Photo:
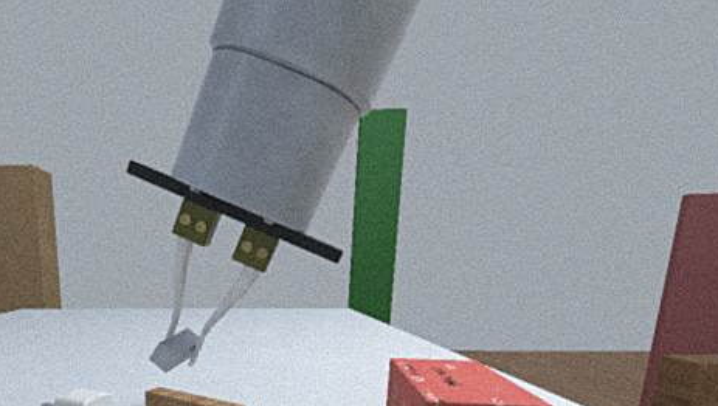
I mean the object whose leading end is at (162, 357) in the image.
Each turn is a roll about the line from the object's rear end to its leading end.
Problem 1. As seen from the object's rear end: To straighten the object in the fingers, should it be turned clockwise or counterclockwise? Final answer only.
clockwise
